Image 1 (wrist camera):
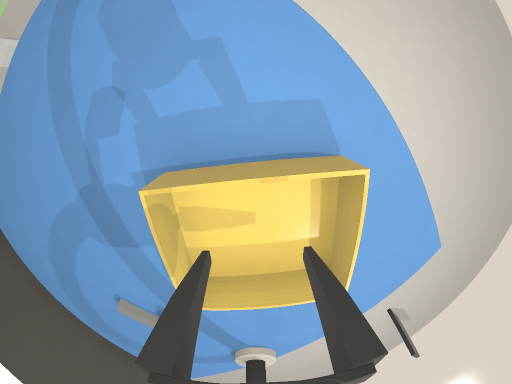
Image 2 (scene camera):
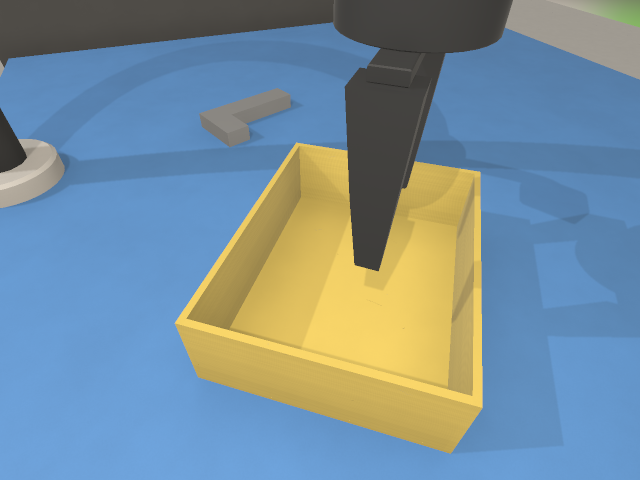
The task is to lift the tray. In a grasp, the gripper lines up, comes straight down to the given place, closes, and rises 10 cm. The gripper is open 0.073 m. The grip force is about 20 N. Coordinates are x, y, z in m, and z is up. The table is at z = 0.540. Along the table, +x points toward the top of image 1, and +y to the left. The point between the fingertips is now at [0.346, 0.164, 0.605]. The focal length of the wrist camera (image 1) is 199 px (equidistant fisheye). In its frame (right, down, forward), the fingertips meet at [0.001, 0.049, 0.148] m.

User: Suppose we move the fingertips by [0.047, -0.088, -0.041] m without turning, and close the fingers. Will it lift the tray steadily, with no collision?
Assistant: Yes.
